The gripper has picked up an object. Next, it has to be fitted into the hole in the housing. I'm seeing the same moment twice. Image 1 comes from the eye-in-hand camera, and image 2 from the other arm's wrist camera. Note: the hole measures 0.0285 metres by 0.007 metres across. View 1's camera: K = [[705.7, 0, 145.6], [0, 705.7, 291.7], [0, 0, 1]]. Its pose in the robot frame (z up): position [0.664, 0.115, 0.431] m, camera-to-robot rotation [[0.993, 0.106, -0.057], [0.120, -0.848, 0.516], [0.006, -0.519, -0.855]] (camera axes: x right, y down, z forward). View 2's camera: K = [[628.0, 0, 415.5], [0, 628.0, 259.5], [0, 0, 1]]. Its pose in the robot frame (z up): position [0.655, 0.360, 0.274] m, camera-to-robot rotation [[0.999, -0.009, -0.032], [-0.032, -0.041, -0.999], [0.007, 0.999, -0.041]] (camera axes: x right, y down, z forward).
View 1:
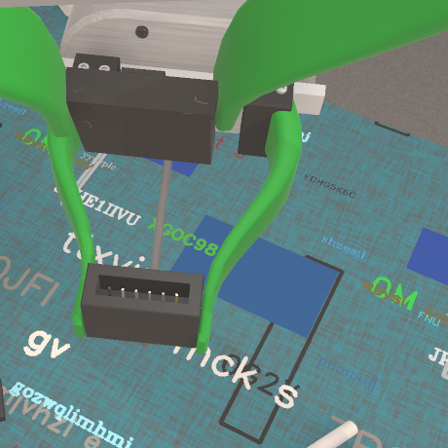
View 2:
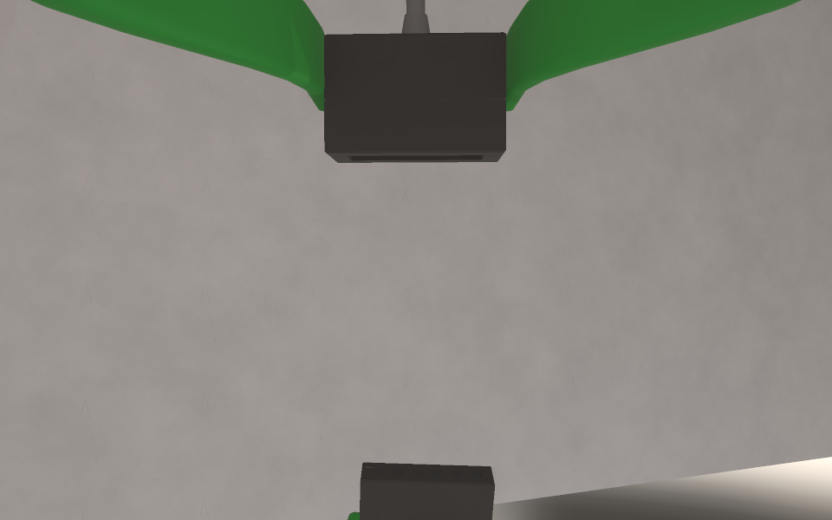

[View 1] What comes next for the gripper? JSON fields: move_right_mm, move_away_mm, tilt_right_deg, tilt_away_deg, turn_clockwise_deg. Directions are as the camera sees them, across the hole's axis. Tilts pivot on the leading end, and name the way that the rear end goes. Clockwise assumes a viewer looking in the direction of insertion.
{"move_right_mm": -2.5, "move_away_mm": -0.5, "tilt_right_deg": 5, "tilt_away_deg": 14, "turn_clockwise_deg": -3}
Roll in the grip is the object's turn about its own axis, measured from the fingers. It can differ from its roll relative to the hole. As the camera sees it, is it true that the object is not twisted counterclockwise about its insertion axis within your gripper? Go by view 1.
Yes
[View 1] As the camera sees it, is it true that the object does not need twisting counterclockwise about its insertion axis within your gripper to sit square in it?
No
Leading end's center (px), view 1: [149, 144]
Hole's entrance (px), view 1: [142, 289]
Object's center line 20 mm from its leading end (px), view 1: [141, 99]
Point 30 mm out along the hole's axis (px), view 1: [141, 236]
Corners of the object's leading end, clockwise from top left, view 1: [90, 124], [215, 137], [211, 165], [85, 152]
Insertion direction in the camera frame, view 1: [0.01, 0.47, 0.88]
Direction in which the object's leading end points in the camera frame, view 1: [0.09, 0.24, 0.97]
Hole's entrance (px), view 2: [416, 157]
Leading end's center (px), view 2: [427, 472]
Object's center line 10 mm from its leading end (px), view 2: [425, 512]
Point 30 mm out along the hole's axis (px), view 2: [416, 298]
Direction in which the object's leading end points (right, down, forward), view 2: [0.04, -0.96, -0.27]
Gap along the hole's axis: 67.2 mm
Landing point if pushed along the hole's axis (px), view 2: [427, 157]
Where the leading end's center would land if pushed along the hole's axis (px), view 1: [151, 287]
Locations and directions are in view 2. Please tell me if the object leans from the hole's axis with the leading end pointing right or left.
Right
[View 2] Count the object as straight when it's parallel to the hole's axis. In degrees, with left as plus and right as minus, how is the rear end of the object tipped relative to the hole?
+3°
